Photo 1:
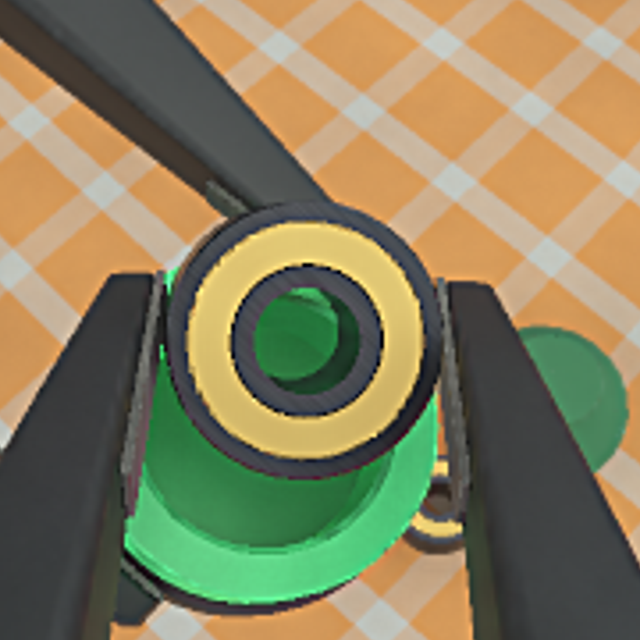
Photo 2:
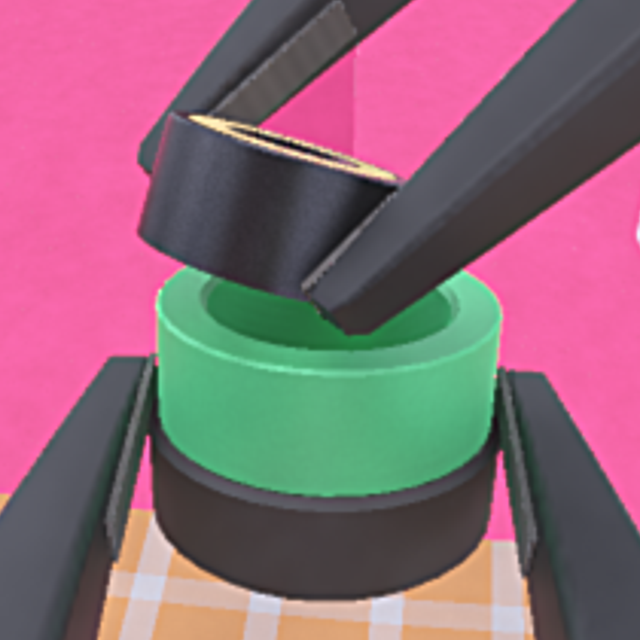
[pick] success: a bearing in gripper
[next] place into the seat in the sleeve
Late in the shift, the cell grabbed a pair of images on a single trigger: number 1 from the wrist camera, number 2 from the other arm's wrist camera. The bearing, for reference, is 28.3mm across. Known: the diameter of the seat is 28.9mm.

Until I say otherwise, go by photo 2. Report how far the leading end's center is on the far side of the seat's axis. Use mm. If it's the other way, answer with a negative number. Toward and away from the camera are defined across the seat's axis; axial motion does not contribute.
-4.2
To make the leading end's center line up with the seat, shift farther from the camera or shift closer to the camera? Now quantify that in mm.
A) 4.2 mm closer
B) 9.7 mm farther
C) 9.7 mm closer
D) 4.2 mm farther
D
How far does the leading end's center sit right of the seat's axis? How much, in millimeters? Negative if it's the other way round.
-8.4
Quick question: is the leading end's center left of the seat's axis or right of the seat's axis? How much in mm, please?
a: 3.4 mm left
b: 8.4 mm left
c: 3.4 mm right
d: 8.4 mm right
b
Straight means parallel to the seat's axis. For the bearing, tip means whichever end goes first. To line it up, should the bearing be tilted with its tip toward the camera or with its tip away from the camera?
Tilt it 10° with its tip away from the camera.
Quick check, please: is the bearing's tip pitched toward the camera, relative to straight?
Yes
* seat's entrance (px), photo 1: (265, 419)
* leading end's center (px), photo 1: (290, 330)
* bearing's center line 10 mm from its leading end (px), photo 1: (302, 338)
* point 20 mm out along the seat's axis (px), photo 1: (294, 385)
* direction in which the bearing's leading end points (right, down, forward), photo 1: [-0.17, -0.01, 0.98]
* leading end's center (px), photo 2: (257, 263)
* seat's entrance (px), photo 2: (329, 296)
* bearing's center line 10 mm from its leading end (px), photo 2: (283, 178)
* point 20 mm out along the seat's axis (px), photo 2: (336, 130)
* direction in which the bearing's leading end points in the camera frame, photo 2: [-0.30, 0.93, 0.21]
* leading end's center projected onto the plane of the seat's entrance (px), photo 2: (257, 308)
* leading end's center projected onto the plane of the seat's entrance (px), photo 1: (282, 341)
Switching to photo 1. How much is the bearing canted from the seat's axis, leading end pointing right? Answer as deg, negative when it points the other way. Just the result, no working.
+2
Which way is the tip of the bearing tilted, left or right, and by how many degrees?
Right, 2 degrees
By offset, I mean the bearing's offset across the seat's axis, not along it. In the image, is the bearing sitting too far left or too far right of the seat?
Right
